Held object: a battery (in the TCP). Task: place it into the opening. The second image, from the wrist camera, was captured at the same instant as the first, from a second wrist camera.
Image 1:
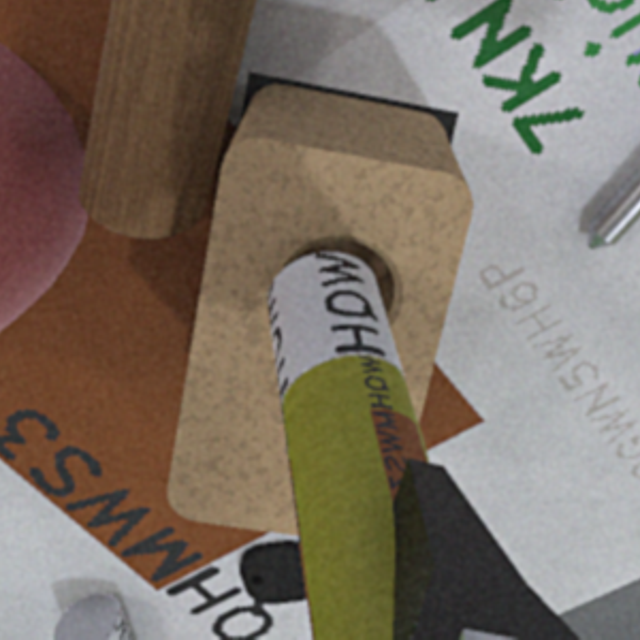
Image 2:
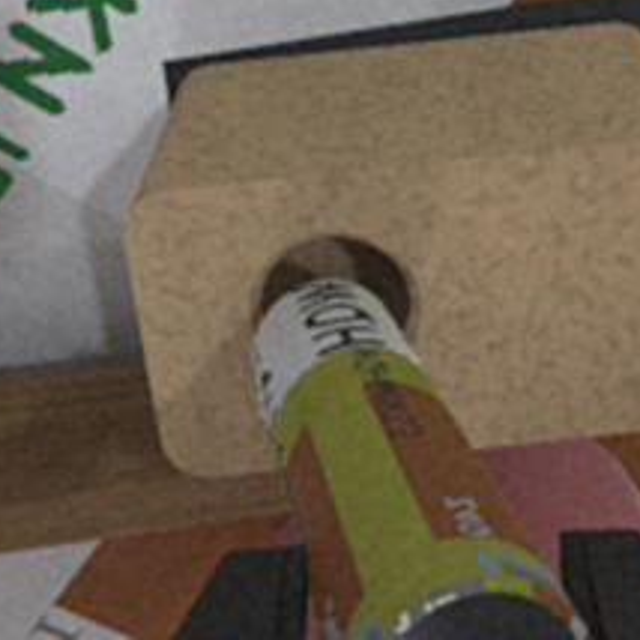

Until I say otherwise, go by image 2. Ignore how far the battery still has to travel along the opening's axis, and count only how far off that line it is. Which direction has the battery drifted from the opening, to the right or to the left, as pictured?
It has drifted to the left.
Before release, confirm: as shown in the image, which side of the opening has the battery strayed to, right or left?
Left
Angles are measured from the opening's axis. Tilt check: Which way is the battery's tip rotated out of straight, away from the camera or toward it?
The tip is rotated 15.6° away from the camera.
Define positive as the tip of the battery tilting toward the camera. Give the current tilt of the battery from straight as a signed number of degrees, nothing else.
-15.6
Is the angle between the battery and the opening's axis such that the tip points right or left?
Left
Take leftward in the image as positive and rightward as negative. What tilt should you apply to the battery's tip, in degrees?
-11.2°
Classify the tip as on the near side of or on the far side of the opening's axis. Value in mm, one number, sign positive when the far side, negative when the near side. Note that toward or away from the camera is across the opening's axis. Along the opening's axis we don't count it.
3.5
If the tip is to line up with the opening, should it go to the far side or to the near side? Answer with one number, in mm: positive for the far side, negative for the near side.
-3.5
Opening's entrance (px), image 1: (339, 294)
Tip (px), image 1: (322, 293)
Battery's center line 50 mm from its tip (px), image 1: (387, 594)
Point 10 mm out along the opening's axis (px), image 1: (339, 323)
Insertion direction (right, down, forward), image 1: [-0.03, -0.26, 0.96]
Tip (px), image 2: (324, 352)
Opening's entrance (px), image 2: (335, 309)
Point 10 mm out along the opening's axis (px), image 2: (332, 359)
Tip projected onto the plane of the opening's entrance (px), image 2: (326, 332)
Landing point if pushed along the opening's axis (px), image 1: (322, 282)
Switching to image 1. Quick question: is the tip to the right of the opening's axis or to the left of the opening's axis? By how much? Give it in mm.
Left, 2.9 mm
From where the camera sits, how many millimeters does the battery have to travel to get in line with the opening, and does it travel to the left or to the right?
2.9 mm, to the right
